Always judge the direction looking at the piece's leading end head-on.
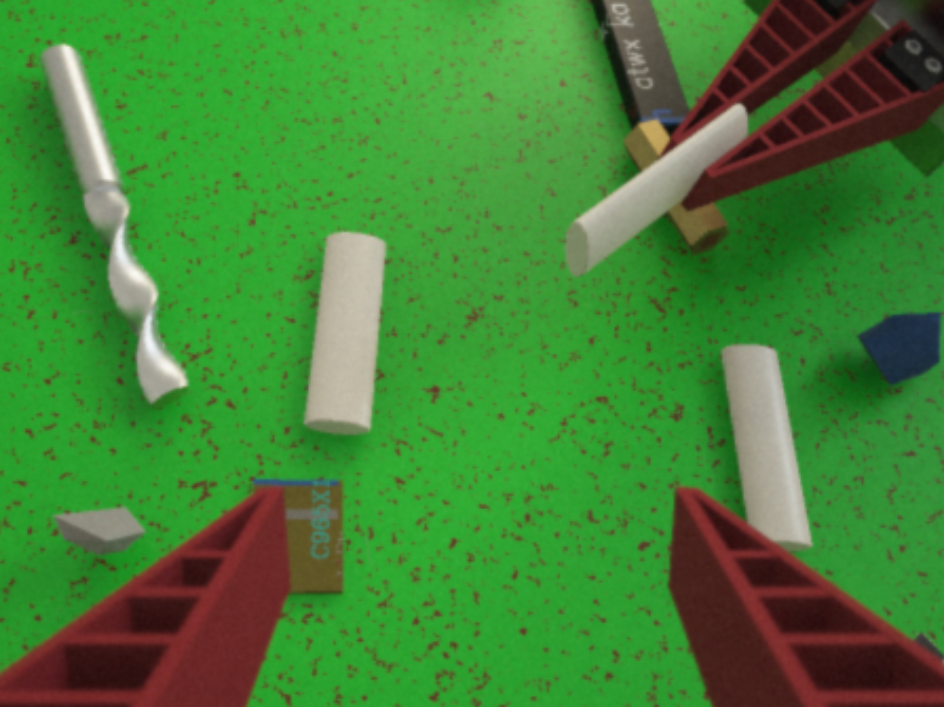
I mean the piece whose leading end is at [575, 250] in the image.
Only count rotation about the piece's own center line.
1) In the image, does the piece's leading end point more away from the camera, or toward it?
Toward
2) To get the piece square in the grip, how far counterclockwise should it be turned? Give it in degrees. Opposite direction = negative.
-19
